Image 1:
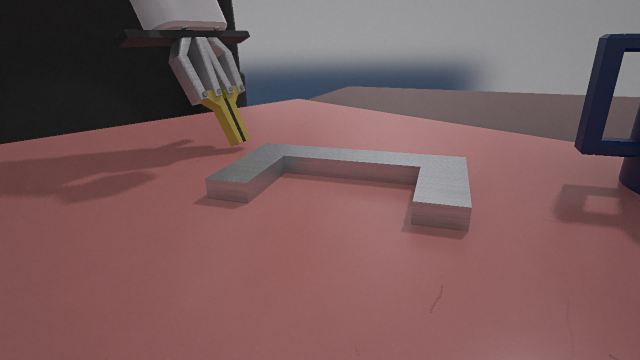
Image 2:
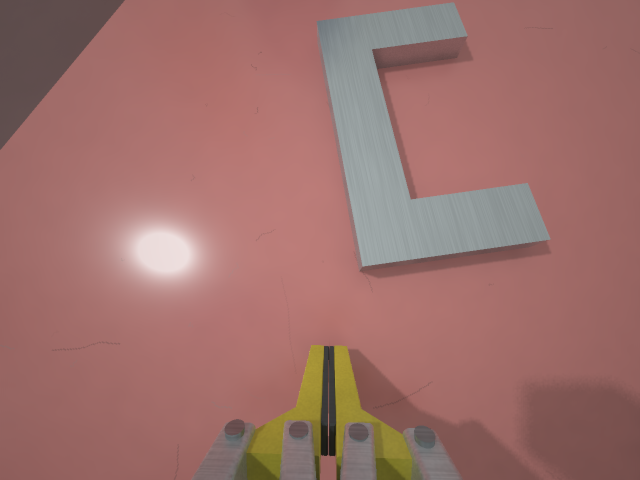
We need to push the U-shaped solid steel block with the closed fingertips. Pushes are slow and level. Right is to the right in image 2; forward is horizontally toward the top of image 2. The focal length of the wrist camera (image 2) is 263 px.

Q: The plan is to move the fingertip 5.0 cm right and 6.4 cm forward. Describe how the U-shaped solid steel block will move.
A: It slides, and turns counterclockwise by about 10° (seen from above).

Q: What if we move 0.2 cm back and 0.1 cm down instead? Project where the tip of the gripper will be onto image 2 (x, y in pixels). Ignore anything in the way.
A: (329, 361)

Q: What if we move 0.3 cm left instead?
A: (320, 356)

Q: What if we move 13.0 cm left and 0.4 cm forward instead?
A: (15, 345)
